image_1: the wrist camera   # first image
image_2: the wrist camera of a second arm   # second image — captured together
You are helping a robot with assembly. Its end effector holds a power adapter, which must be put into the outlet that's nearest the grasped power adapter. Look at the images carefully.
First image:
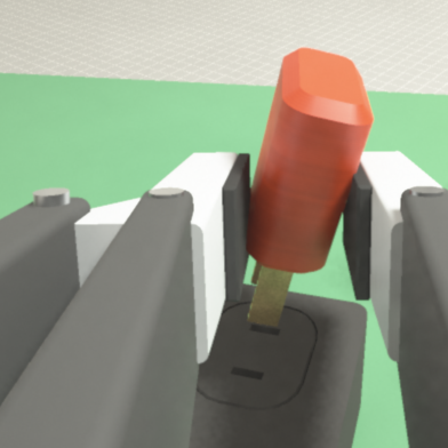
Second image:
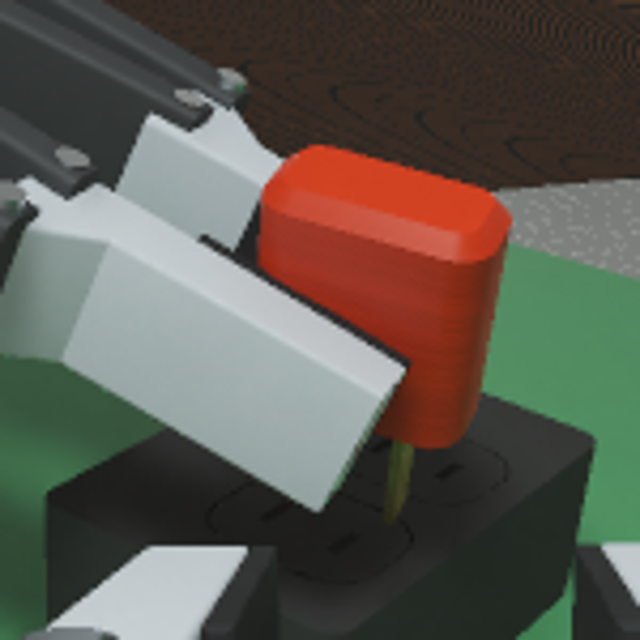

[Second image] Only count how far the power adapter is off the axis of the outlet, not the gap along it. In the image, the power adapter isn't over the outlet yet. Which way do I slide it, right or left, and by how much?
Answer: Left, 6 mm
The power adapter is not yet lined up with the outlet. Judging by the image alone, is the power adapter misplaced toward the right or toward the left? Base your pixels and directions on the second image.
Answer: Toward the right
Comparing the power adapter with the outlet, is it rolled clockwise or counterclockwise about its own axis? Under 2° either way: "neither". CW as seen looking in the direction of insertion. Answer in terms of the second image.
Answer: Counterclockwise
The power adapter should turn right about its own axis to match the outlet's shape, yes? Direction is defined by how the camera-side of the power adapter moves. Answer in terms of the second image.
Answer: No
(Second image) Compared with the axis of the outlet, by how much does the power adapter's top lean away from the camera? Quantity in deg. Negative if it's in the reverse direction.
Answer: -15
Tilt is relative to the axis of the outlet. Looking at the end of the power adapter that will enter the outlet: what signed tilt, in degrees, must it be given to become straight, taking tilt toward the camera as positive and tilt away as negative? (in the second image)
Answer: 15°
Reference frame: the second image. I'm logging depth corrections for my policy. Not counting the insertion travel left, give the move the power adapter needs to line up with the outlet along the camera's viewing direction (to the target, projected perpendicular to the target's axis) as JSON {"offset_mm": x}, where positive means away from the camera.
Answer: {"offset_mm": 3}
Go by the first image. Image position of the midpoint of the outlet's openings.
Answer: [256, 350]
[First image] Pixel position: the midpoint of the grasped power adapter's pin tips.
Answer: [263, 303]
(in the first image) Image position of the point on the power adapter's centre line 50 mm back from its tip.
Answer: [323, 92]
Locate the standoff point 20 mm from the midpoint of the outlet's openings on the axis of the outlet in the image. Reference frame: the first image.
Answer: [252, 280]
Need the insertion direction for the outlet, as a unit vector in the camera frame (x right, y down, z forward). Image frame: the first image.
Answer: [0.01, 0.83, 0.56]
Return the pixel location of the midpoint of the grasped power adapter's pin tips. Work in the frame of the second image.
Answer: [352, 498]
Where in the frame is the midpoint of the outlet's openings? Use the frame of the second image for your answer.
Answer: [309, 527]
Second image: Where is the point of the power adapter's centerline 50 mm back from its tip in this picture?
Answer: [386, 212]
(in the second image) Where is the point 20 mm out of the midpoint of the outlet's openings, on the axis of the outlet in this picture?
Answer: [321, 407]
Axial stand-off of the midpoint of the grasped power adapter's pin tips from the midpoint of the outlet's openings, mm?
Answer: 8 mm
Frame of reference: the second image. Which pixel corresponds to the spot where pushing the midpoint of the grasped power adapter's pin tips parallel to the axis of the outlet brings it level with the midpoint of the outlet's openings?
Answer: [347, 542]
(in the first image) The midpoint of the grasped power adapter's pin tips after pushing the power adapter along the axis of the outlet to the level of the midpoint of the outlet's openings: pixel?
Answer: [264, 328]
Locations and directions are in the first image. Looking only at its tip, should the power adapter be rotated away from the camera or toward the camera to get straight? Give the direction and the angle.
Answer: Away from the camera, 3°
